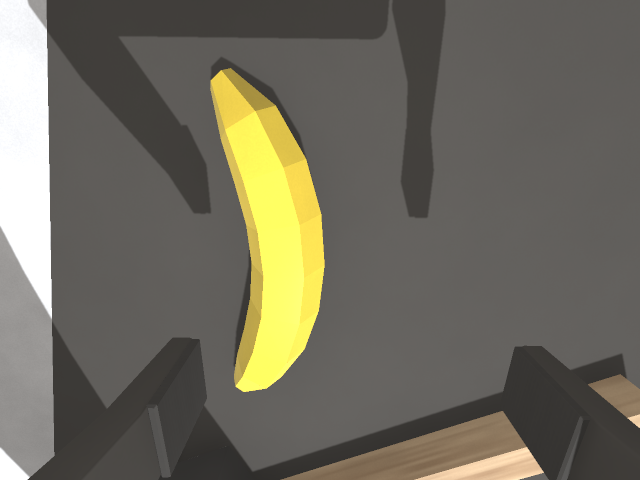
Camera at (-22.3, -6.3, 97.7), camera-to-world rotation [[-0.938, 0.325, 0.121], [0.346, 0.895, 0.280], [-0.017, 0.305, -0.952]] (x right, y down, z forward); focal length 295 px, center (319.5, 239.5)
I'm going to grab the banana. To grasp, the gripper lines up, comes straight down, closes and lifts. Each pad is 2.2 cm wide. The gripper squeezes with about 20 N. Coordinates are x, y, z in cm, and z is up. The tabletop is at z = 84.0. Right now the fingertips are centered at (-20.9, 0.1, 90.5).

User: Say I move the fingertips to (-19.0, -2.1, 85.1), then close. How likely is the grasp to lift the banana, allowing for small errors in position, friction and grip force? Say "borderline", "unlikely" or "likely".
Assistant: likely

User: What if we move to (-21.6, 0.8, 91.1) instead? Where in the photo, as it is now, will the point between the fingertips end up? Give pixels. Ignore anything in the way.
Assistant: (384, 401)
